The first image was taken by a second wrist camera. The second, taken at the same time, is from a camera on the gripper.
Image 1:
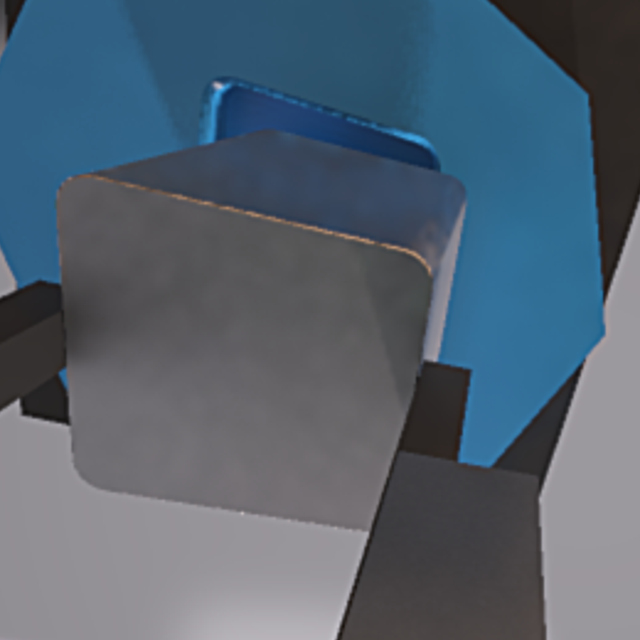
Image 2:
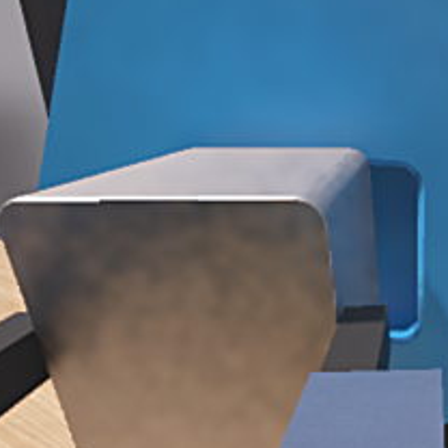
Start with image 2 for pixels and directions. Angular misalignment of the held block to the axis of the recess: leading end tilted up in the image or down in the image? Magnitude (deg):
0 degrees
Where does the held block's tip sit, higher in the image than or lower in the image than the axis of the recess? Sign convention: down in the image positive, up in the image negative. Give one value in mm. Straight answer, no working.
-5.7
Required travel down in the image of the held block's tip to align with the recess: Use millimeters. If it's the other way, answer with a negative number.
+5.7
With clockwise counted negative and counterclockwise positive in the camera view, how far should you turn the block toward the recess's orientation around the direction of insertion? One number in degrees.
-3°
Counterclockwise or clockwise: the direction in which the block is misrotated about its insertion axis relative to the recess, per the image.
counterclockwise
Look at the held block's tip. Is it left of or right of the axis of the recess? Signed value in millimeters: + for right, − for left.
-12.7
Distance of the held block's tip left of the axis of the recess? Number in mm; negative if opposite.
+12.7
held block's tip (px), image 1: (352, 256)
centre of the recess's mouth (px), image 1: (312, 223)
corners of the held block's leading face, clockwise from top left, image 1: (252, 123), (470, 180), (436, 367), (241, 327)
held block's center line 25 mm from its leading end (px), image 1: (331, 279)
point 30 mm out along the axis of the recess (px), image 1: (281, 247)
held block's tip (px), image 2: (286, 243)
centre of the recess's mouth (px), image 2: (329, 256)
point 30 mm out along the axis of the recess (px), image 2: (315, 282)
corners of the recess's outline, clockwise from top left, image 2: (227, 158), (418, 168), (417, 340), (250, 336)
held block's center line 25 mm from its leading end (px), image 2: (268, 263)
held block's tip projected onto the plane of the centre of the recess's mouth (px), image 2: (289, 240)
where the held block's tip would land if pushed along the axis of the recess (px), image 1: (355, 252)
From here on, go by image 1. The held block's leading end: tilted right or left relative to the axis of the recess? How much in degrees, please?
0 degrees
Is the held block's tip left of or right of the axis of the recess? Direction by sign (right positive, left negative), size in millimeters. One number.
+10.8
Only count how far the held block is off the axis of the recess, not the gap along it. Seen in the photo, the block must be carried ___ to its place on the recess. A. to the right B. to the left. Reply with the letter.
B
